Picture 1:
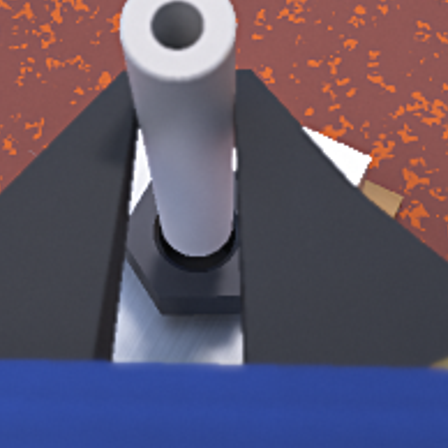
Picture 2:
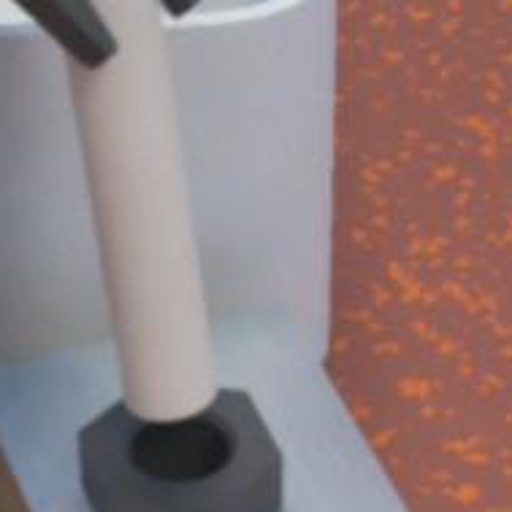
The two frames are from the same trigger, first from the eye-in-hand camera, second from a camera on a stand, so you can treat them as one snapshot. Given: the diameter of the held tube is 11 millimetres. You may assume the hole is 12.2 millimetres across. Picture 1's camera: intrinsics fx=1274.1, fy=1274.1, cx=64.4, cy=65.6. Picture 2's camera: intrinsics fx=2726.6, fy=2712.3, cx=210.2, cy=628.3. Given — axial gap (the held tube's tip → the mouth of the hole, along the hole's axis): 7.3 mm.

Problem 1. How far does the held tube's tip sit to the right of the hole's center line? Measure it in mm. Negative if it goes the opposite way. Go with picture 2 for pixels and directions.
-0.9
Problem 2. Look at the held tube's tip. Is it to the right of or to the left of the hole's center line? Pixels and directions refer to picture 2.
left
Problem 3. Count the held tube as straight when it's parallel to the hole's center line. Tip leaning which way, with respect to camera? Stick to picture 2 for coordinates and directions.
Toward the camera.
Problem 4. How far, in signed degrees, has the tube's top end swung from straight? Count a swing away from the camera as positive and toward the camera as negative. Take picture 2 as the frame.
+7°
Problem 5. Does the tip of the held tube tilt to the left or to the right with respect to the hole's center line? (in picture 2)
right
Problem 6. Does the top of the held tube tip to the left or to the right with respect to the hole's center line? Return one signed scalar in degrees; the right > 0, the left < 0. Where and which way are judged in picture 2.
-6
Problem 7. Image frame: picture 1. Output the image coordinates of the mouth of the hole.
(197, 231)
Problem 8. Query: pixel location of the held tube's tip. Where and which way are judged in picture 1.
(196, 221)
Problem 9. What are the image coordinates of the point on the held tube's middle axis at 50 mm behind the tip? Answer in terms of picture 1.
(187, 125)
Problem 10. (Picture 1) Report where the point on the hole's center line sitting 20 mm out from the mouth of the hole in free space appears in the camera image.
(195, 180)
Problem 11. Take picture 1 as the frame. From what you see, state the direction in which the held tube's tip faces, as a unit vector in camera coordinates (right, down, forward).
[0.12, 0.34, 0.93]
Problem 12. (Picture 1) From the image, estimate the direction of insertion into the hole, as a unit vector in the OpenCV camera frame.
[0.11, 0.48, 0.87]
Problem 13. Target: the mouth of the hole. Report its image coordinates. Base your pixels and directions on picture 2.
(179, 443)
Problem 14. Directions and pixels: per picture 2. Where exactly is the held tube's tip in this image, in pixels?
(170, 393)
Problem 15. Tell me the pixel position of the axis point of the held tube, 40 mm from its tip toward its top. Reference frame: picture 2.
(121, 91)
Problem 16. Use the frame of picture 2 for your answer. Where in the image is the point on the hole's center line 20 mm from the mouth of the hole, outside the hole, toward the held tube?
(175, 313)
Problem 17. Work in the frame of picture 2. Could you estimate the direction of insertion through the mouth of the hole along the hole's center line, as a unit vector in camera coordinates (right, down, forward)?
[0.01, 0.70, 0.72]
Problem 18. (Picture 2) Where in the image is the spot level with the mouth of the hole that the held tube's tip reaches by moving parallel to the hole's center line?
(171, 438)
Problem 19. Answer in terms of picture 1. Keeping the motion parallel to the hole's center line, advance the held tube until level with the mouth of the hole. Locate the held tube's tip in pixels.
(197, 238)
